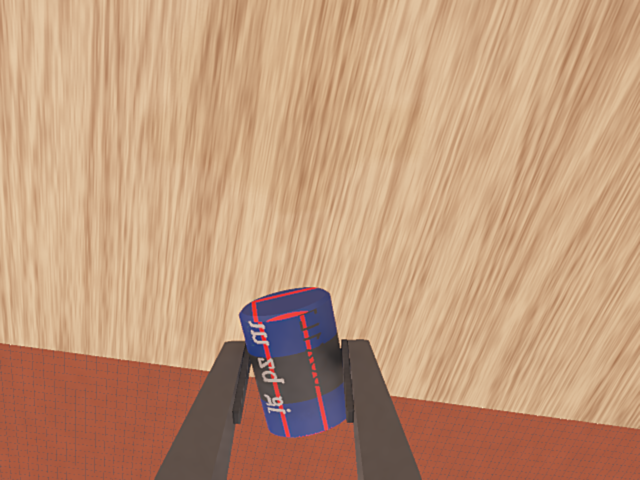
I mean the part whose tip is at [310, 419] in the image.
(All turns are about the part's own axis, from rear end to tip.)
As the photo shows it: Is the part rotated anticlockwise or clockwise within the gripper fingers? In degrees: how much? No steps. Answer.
9° anticlockwise

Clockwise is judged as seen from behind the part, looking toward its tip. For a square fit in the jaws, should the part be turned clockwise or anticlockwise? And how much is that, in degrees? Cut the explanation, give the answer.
9° clockwise

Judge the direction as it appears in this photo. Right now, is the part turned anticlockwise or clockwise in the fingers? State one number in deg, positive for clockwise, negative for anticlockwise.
-9
